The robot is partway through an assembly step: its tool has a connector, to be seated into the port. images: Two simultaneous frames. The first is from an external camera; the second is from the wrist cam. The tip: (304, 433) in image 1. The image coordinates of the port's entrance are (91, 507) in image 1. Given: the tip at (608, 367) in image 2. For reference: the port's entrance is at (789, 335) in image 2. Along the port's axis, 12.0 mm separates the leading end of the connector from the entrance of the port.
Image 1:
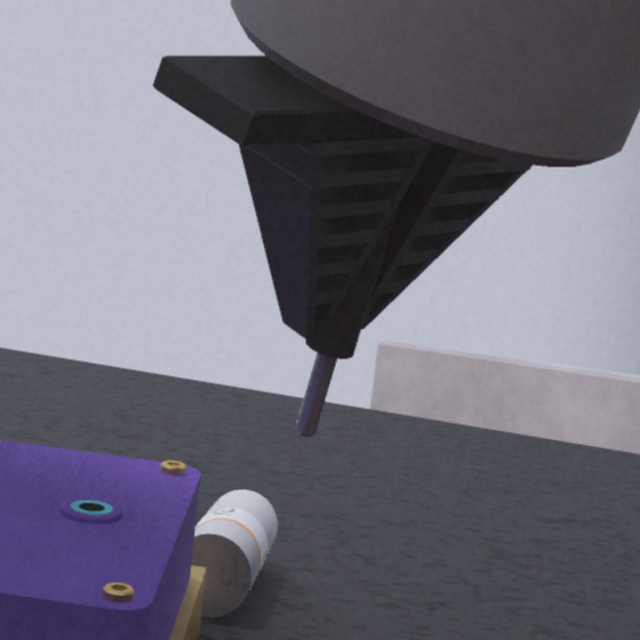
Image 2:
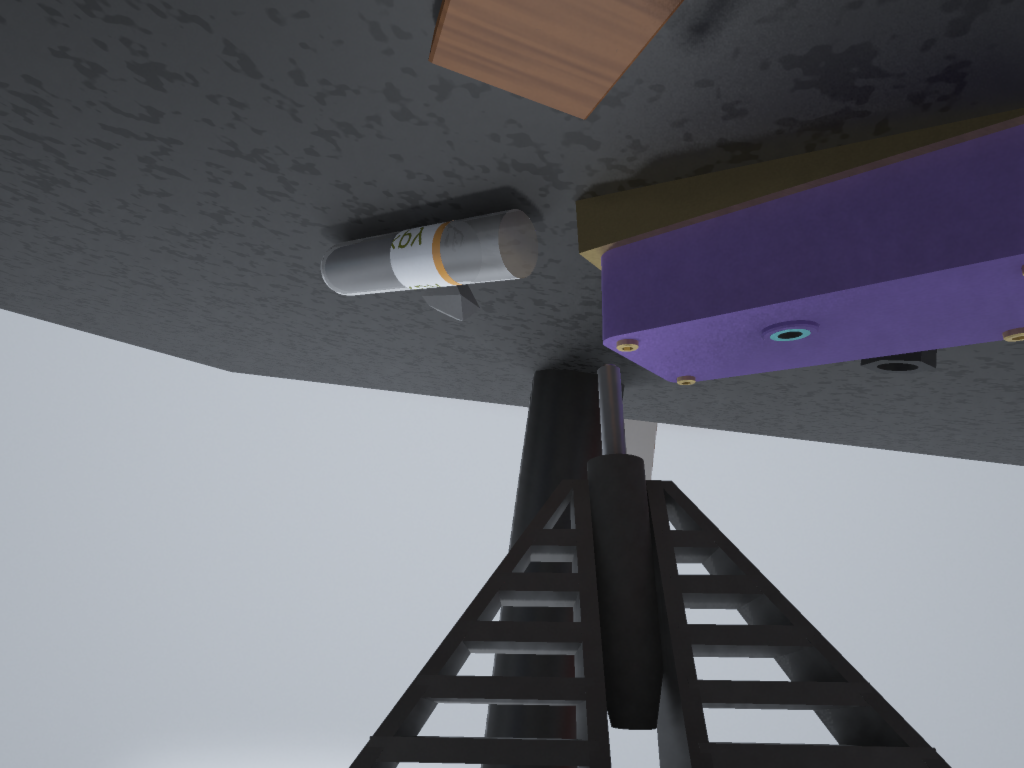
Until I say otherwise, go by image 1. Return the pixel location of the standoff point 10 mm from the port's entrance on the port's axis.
(97, 453)
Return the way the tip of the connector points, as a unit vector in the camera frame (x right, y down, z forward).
[-0.24, 0.93, 0.28]
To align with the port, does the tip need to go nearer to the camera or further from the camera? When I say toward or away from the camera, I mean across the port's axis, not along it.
Nearer
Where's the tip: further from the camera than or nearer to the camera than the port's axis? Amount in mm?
21 mm further
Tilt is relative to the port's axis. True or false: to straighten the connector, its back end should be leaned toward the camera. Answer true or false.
false
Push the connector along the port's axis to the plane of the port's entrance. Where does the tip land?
(297, 494)
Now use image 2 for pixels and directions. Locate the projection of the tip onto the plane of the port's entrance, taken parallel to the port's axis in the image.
(607, 305)
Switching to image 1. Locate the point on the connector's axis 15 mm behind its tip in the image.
(325, 362)
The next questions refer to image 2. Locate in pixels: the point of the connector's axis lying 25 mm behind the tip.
(618, 504)
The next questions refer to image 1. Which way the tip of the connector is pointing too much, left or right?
It points too much to the left.
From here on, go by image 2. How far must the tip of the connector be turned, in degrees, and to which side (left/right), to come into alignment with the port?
4 degrees, right
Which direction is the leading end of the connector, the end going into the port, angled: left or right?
left
